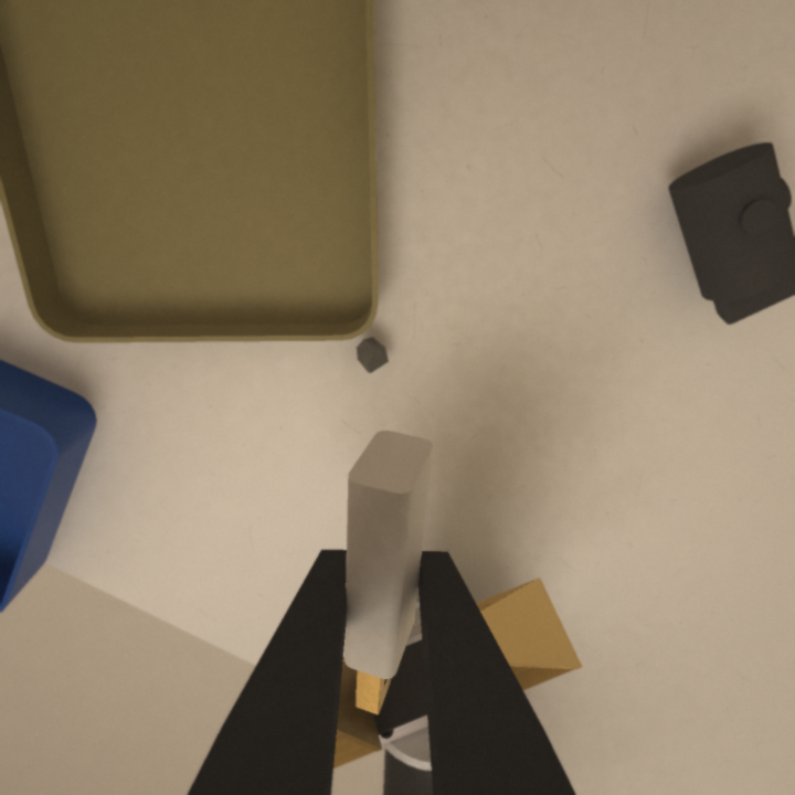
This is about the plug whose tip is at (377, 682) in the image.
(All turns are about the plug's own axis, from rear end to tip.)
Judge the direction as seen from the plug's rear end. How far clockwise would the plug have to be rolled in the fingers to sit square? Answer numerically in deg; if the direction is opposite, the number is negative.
-19
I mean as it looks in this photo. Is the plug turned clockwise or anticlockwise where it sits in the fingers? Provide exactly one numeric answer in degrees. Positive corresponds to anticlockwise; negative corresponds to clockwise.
-19
